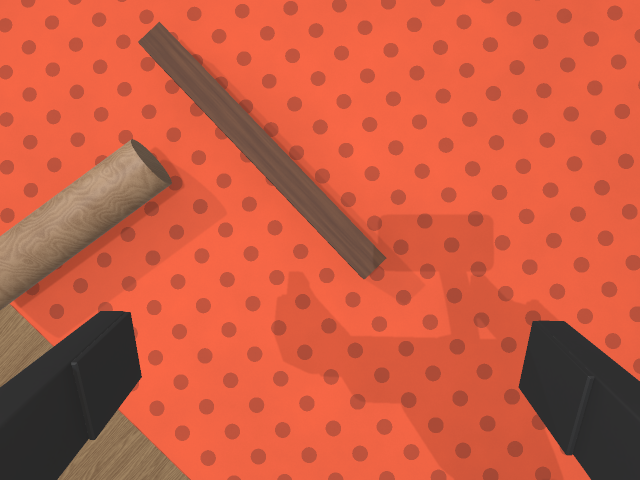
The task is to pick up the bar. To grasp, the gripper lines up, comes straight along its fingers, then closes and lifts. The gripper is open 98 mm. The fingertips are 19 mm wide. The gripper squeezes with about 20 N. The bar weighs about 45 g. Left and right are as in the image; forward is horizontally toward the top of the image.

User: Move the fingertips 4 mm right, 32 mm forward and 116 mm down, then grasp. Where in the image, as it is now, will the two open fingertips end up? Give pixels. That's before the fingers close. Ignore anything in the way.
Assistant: [251, 239] and [422, 242]

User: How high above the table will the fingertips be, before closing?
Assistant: 22 mm

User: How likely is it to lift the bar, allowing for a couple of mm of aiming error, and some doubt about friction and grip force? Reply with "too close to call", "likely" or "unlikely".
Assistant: unlikely
